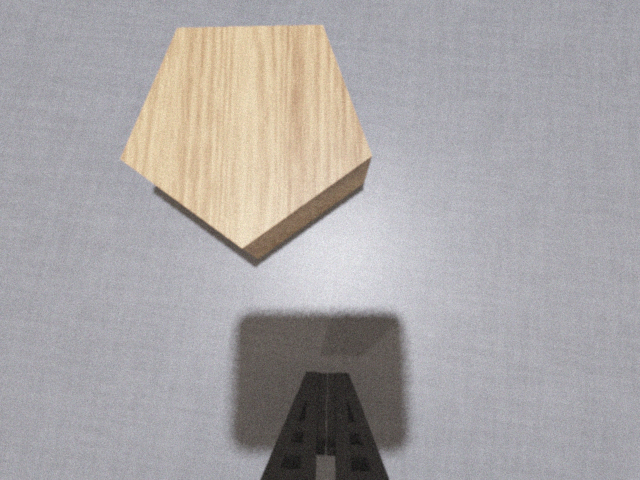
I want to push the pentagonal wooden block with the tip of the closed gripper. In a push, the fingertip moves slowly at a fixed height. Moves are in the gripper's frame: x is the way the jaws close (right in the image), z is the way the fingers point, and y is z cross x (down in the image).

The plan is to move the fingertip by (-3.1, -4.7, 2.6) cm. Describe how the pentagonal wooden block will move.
It slides, and turns clockwise by about 10° (seen from above).

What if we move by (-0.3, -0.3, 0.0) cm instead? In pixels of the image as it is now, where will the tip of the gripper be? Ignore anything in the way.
(318, 372)
